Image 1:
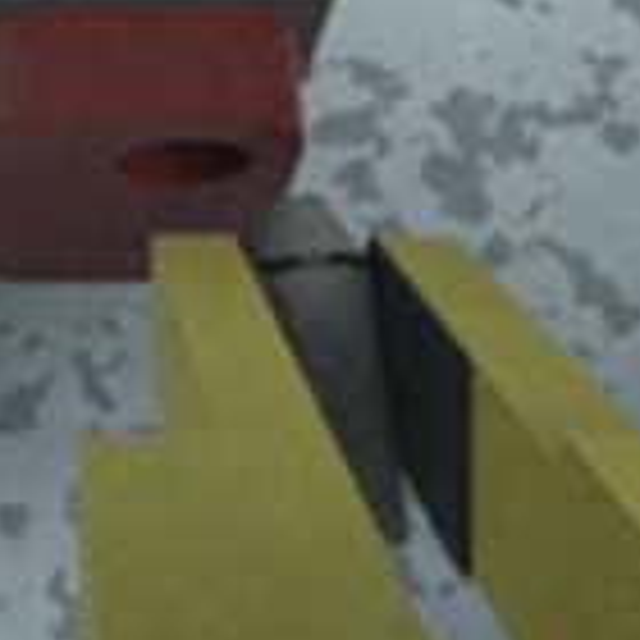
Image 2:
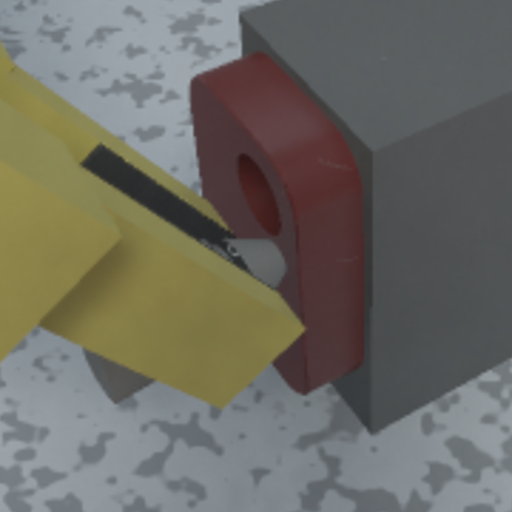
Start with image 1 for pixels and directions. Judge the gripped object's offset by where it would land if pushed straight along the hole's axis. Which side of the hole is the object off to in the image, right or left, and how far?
Right, 12 mm
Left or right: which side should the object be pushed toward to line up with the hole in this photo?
left
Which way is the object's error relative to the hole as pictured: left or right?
Right
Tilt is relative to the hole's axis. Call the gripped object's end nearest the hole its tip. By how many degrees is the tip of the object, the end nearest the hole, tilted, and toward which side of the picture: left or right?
4° to the left
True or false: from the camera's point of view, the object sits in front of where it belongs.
False
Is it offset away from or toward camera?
Away
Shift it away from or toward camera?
Toward
